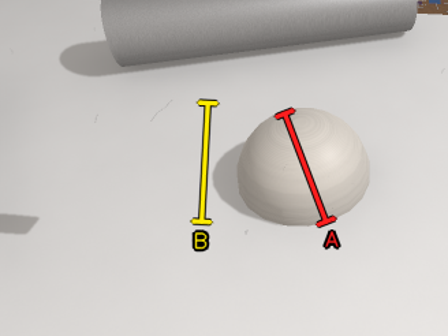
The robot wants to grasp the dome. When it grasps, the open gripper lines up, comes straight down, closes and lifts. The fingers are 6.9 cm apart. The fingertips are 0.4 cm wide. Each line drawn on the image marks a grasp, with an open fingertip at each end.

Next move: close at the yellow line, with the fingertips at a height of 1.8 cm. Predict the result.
The fingers miss it, and close on air.
